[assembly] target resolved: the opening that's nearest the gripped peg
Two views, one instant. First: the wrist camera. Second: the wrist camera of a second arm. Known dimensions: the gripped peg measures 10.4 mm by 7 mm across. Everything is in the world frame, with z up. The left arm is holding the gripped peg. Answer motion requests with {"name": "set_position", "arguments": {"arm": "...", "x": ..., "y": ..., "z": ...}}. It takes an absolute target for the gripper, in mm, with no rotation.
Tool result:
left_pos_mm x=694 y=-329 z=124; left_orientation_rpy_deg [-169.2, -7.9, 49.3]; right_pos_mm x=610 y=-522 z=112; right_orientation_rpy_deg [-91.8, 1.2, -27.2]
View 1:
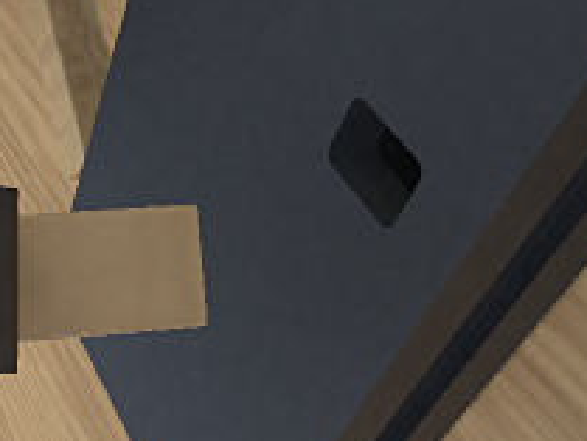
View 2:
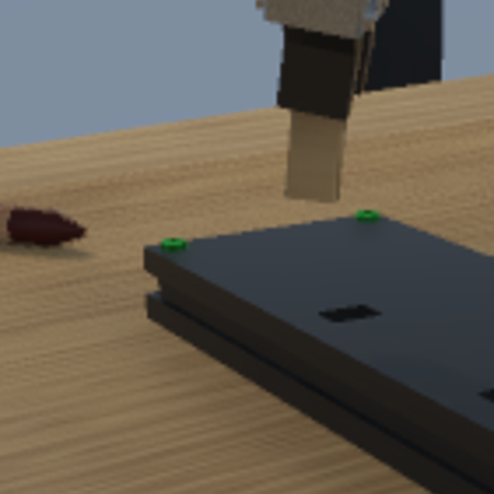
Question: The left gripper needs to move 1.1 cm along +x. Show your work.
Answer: Now at x=694 y=-329 z=124
Move by x=11 y=0 z=0
x: 694 + 11 = 705
y: -329 + 0 = -329
z: 124 + 0 = 124
Final answer: {"name": "set_position", "arguments": {"arm": "left", "x": 705, "y": -329, "z": 124}}
